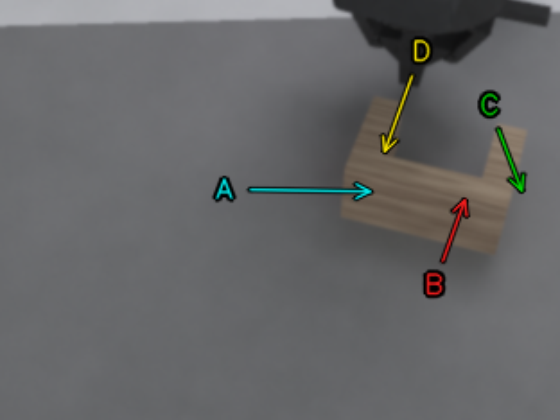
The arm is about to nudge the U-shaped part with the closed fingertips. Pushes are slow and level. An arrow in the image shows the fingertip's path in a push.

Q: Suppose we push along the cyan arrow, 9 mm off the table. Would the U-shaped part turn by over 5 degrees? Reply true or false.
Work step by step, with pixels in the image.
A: The push goes from (250, 189) to (370, 191).
In the image, it goes mostly right.
The center of mass is at (430, 182). Projected to the push's height, it's at (428, 192).
The push's line passes through the center of mass.
Pushing right, through the center of mass, slides it with almost no turn.
Answer: false
